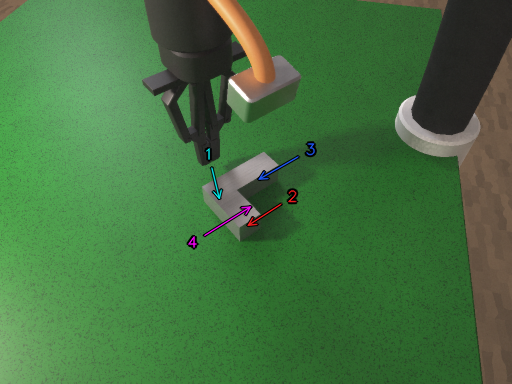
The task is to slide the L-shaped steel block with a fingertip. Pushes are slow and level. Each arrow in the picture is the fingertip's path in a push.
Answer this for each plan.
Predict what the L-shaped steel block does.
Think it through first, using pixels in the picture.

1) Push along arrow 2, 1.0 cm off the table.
Center of mass: (240, 193)
Path: (281, 204) to (248, 225)
Looking along the push, its line passes 3.4 cm left of the center of mass.
Pushing on the left turns it clockwise.
Answer: It slides, and turns clockwise by about 25° (seen from above).
